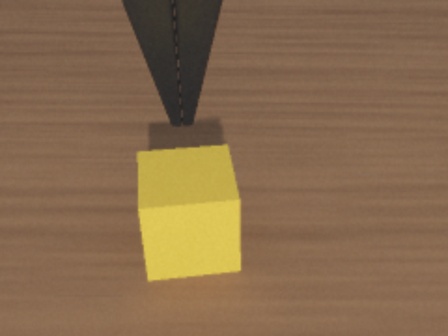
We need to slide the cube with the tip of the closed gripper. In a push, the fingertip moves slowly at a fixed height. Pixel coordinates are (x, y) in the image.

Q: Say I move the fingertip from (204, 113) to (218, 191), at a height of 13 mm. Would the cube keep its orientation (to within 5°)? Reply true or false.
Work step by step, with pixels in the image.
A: In the image, it goes mostly down.
The center of mass is at (188, 211).
The push's line passes right of the center of mass.
Pushing down, right of the center of mass, turns it clockwise.
Answer: false
